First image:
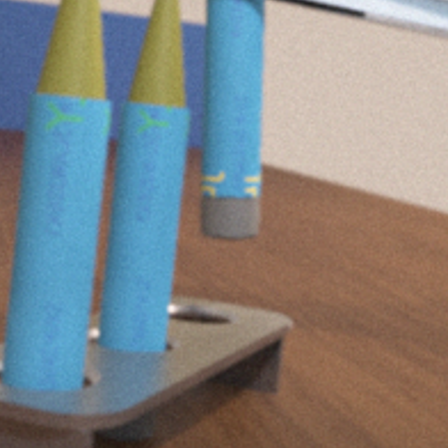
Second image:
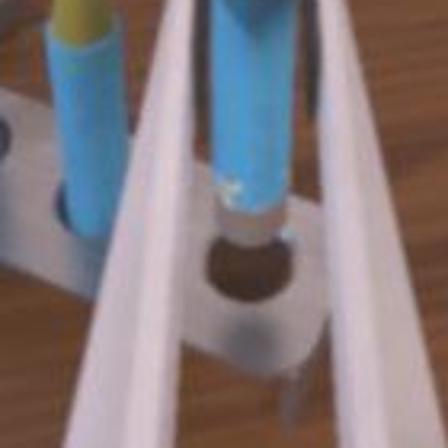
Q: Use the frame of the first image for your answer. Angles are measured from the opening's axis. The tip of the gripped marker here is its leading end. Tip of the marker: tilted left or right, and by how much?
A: Right by 5°
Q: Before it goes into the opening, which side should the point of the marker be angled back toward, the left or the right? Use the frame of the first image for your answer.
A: It should be angled back toward the left.
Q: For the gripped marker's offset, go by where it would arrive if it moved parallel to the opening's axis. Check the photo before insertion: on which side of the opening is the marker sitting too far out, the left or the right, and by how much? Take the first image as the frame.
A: The right, 6.4 mm
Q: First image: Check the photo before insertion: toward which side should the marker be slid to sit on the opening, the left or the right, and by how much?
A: The left, 6.4 mm
